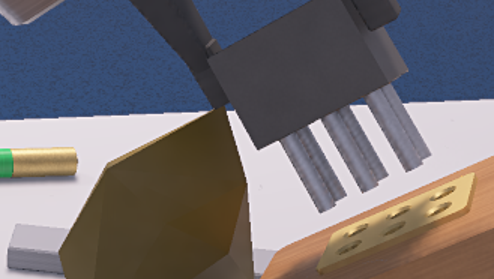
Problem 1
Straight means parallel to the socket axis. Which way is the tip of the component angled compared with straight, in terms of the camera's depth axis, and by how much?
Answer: Toward the camera, 8°
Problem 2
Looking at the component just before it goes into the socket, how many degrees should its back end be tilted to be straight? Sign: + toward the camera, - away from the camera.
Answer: +8°
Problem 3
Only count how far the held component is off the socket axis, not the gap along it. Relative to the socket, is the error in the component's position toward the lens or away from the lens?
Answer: Away from the lens
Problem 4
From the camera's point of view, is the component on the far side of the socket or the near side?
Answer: The far side
